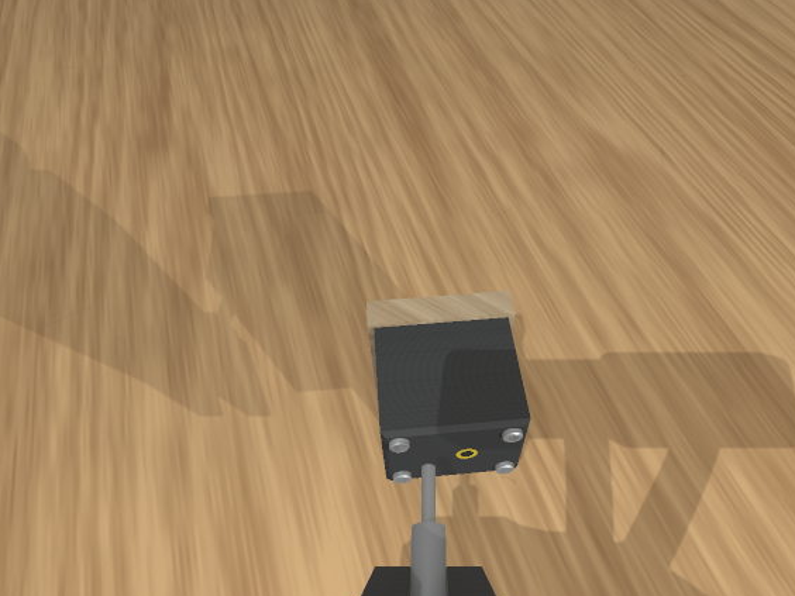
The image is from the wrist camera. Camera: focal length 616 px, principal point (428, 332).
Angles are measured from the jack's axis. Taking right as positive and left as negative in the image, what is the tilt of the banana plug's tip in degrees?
6°
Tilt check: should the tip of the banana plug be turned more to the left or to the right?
left
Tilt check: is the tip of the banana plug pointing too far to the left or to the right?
right
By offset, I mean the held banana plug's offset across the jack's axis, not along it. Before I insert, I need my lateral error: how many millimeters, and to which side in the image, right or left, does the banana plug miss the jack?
12 mm, left
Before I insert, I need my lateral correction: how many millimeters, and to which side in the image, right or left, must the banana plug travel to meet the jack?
12 mm, right
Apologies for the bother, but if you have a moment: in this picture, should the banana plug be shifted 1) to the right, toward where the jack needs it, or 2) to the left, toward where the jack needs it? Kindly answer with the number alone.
1
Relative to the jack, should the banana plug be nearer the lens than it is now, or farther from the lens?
Farther
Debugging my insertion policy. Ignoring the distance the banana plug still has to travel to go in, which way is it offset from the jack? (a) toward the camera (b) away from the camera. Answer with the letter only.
a
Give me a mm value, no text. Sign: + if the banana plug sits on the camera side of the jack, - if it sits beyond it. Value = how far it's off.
20
